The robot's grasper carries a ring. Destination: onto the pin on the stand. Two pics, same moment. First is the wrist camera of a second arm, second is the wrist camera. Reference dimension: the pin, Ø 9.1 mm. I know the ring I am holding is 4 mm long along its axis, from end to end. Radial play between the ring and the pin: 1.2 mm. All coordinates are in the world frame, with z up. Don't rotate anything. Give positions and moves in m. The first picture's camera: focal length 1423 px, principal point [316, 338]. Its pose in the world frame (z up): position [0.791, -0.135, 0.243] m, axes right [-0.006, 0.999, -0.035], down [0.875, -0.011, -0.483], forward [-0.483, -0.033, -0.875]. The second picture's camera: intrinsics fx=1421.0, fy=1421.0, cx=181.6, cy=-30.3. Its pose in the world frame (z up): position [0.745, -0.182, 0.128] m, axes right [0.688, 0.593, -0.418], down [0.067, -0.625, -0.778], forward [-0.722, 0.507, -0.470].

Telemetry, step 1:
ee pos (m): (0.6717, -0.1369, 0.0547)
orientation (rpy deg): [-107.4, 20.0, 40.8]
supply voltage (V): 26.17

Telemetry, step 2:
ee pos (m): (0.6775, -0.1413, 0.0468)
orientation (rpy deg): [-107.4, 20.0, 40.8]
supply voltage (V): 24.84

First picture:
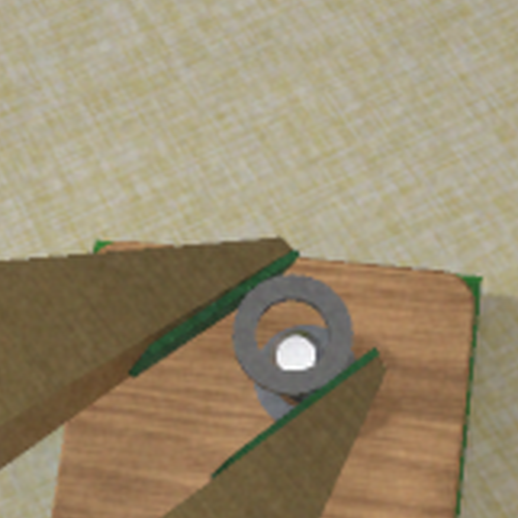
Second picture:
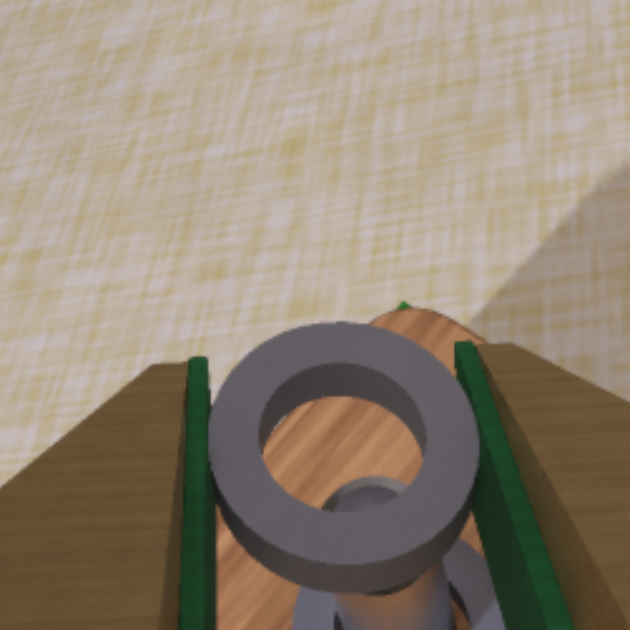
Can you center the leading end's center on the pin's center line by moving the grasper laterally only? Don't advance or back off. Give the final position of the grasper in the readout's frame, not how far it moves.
(0.6788, -0.1413, 0.0464)
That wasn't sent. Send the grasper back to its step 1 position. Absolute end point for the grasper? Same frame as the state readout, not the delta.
(0.6717, -0.1369, 0.0547)
